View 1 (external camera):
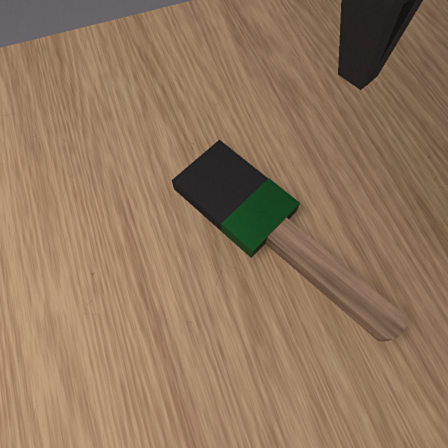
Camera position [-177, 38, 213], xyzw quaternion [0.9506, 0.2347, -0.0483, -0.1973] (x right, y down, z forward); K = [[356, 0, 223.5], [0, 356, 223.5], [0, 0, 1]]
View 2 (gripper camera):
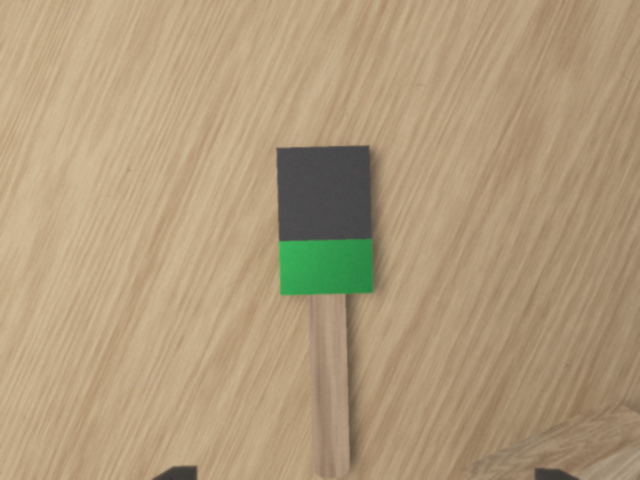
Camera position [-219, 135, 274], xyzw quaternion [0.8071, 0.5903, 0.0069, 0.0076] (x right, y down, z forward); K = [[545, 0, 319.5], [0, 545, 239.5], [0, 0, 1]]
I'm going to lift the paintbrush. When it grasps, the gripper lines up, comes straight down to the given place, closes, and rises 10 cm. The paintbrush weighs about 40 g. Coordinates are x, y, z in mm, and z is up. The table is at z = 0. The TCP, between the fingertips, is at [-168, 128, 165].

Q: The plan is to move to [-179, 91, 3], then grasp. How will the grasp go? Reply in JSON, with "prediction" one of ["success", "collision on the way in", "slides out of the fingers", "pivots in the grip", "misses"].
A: {"prediction": "collision on the way in"}

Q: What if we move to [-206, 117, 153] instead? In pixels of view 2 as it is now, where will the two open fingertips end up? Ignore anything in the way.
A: [106, 306] and [412, 309]

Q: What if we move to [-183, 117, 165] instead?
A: [122, 425] and [460, 427]

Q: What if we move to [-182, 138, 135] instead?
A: [242, 359] and [507, 361]

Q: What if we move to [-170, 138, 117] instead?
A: [262, 385] and [496, 387]

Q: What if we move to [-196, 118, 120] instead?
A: [168, 323] and [407, 325]
